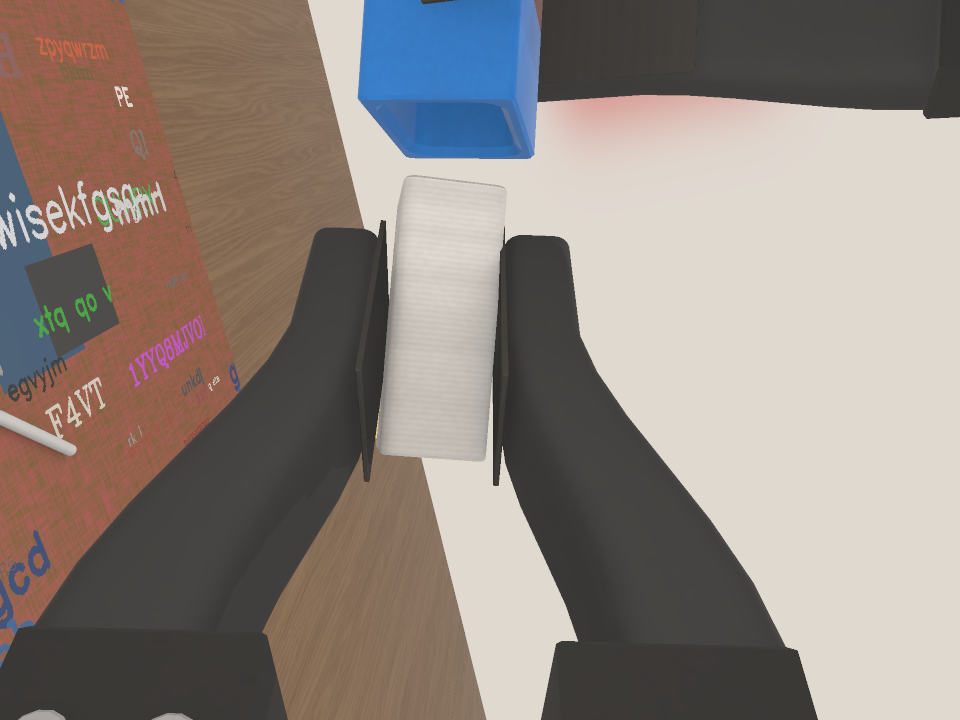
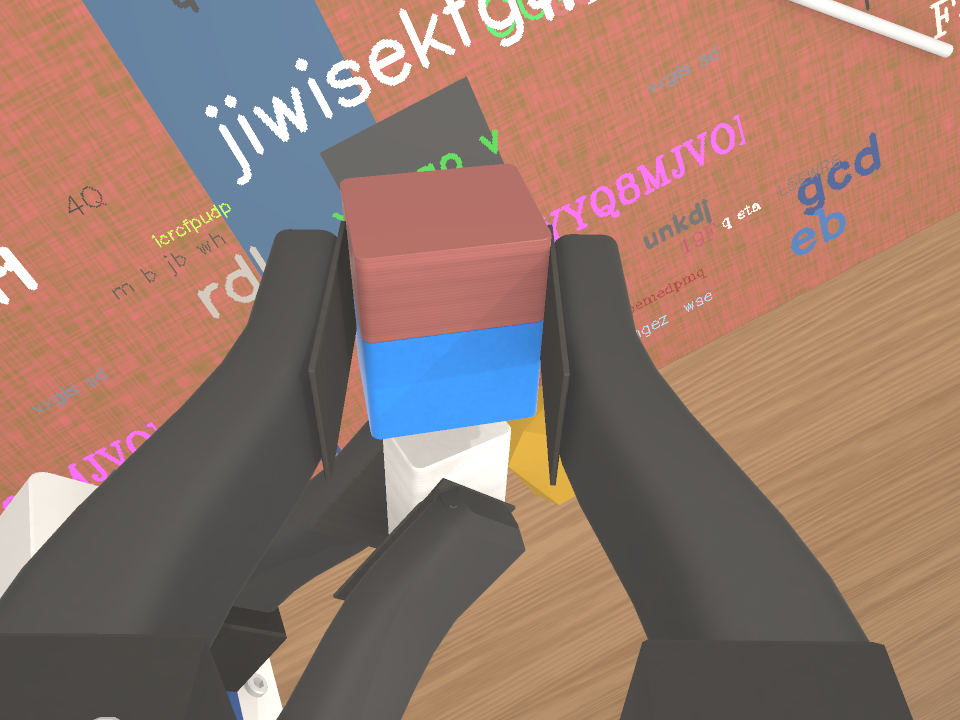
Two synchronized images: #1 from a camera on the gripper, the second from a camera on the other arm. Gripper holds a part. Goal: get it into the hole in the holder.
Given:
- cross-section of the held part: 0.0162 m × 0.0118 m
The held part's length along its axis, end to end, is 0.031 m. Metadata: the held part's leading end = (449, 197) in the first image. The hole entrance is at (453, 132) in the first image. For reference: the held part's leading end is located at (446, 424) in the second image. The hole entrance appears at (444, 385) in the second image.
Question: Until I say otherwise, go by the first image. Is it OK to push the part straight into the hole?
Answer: Not yet. Twist the part 18° anticlockwise, as seen from its back end. Then slide it straight in.
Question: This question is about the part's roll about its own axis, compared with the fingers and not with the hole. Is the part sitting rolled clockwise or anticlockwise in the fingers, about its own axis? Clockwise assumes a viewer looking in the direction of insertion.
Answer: Clockwise
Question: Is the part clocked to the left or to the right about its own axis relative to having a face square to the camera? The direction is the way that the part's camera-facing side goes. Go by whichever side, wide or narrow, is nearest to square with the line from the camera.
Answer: Right
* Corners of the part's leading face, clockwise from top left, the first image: (404, 172), (509, 185), (486, 217), (397, 207)
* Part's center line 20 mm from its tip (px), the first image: (435, 361)
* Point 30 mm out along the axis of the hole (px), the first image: (438, 379)
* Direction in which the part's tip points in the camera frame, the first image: [0.08, -0.99, 0.07]
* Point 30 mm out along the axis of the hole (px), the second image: (446, 520)
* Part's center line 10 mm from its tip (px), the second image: (445, 469)
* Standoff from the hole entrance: 7.9 mm
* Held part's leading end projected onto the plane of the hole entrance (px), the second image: (446, 384)
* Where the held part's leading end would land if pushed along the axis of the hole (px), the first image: (453, 132)
